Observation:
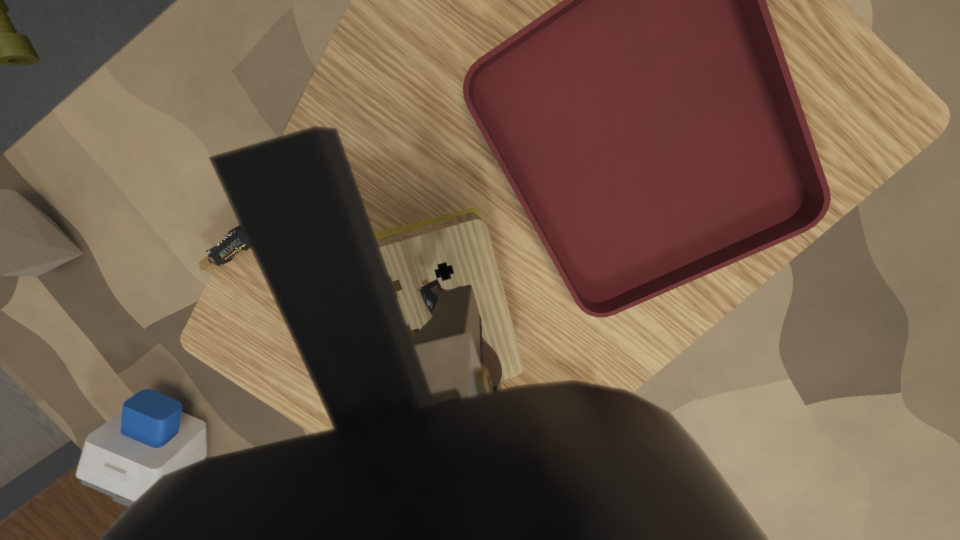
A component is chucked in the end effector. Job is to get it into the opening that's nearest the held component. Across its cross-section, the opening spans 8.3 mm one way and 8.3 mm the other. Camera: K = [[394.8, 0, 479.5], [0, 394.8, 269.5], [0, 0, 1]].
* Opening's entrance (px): [444, 271]
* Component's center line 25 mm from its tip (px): [438, 302]
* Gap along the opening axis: 9.0 mm
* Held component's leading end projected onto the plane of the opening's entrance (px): [426, 281]
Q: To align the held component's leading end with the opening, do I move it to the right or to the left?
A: Right
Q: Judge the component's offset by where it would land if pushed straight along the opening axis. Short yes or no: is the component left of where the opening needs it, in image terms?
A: Yes
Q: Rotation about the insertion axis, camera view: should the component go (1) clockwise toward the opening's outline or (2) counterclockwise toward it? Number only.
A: 1
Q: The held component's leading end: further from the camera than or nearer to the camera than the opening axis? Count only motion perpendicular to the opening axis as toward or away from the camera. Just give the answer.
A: Further
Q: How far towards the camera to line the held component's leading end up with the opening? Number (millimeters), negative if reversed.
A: 3.7
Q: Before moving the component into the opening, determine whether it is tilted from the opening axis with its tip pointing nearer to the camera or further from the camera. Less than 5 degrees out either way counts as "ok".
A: ok
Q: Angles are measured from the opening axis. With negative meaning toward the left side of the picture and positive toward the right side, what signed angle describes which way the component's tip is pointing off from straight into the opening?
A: -10°
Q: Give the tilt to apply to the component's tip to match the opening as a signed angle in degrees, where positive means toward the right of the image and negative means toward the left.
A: +10°
